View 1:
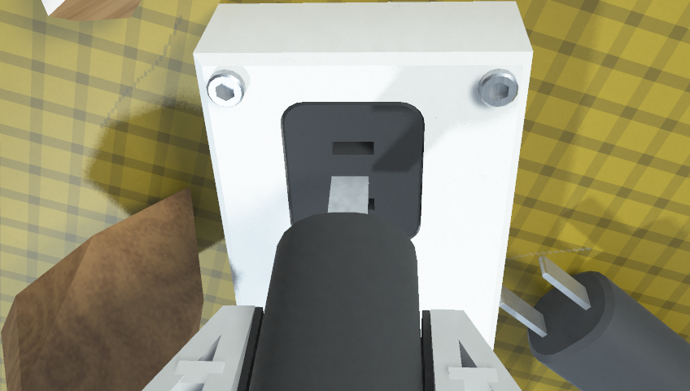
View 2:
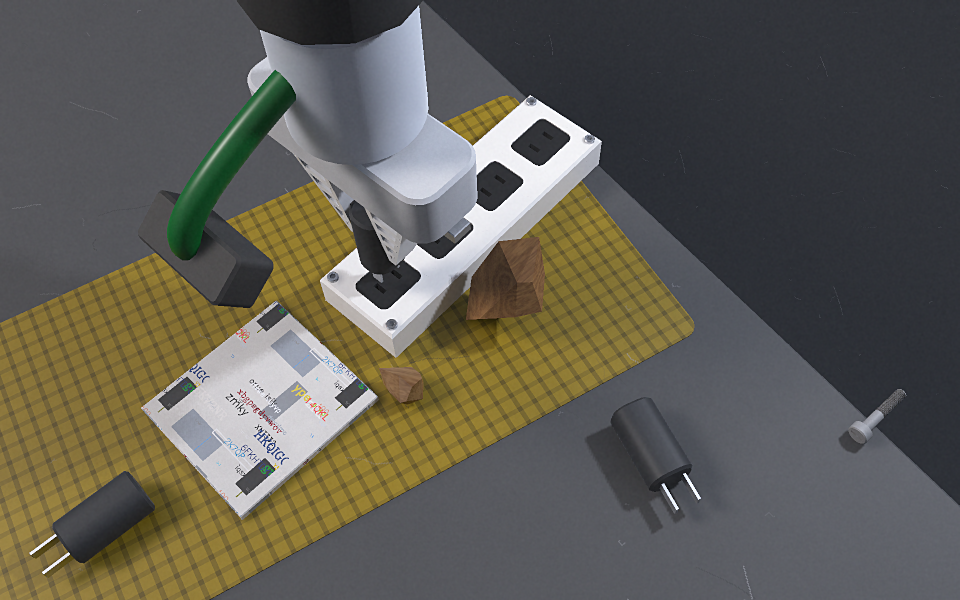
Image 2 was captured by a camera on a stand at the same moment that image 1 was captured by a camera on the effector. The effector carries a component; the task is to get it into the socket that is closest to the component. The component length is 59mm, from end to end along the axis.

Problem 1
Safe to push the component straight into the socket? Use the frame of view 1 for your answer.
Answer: Yes. It's lined up and straight, so guide it straight in.
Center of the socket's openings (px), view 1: [353, 176]
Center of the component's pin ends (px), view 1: [351, 208]
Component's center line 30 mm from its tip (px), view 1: [342, 336]
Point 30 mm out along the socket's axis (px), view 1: [344, 289]
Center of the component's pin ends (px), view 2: [386, 271]
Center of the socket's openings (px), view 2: [388, 281]
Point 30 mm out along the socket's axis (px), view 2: [382, 251]
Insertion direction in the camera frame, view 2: [0.02, 0.51, 0.86]
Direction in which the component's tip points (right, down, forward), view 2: [0.03, 0.52, 0.86]
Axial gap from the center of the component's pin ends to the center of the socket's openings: 9.3 mm
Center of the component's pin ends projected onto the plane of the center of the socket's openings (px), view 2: [388, 280]
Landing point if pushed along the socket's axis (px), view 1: [354, 177]
